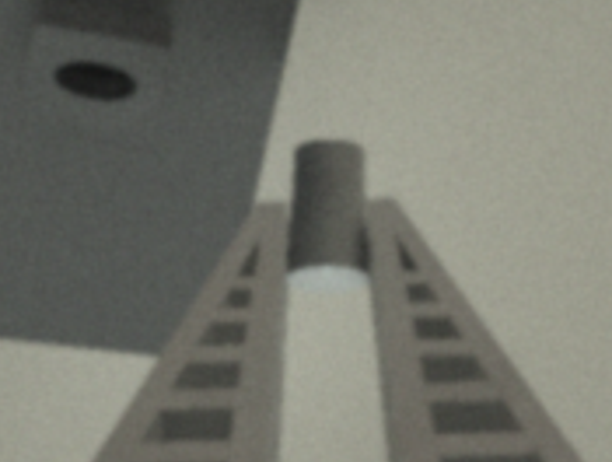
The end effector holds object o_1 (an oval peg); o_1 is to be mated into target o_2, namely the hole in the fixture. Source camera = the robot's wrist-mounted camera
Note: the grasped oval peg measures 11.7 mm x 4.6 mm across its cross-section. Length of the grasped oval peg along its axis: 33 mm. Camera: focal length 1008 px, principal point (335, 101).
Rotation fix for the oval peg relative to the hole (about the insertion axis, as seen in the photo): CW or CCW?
CW
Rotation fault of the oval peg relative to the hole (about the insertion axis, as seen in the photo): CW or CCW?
CCW
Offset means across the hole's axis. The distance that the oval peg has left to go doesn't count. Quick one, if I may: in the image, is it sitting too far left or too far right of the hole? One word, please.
right
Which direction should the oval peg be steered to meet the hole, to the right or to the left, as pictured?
It should be steered to the left.
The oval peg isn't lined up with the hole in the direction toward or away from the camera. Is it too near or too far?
Too far
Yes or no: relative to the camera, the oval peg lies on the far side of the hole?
Yes
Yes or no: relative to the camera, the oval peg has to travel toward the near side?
Yes
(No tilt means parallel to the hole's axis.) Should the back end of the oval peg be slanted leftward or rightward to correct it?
It should be slanted rightward.
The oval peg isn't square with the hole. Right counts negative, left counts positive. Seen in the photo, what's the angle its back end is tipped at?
10°
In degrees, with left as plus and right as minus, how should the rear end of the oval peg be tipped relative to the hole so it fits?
-10°
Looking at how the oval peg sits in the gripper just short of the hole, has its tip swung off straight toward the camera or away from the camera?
Its tip has swung 11° toward the camera.
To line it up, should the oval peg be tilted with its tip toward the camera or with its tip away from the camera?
Tilt it 11° with its tip away from the camera.
